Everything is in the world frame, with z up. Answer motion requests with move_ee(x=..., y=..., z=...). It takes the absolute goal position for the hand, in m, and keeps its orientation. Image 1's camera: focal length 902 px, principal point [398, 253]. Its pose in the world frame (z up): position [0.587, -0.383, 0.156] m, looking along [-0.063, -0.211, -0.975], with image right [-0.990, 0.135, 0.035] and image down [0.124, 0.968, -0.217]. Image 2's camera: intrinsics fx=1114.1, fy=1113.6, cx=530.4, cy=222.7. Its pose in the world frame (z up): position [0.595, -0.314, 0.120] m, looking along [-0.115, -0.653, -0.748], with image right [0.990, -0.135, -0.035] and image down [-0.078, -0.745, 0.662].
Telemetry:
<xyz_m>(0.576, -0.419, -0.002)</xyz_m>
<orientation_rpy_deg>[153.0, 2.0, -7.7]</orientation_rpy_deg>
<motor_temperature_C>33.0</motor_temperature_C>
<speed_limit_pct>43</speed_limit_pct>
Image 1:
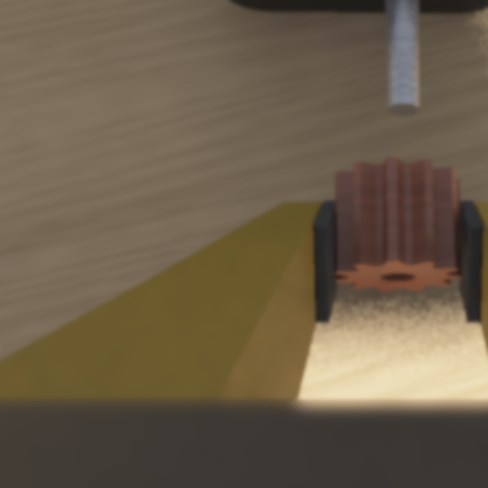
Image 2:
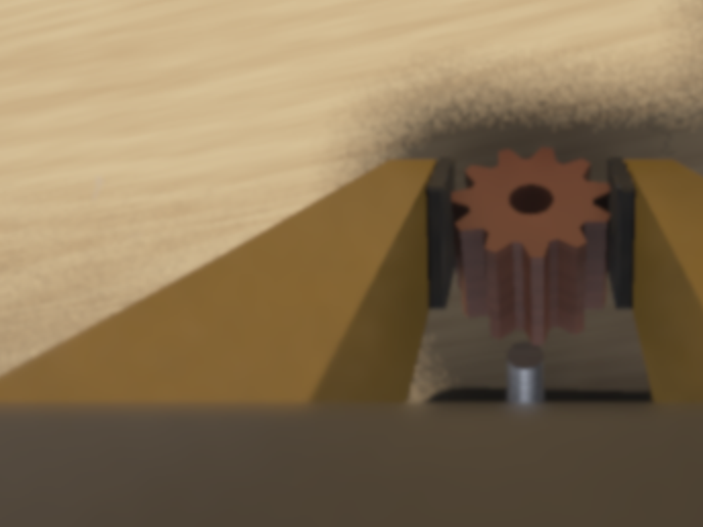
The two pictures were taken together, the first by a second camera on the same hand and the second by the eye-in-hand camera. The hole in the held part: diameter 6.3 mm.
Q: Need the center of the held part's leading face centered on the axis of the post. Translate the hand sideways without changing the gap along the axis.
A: move_ee(x=0.575, y=-0.419, z=0.001)
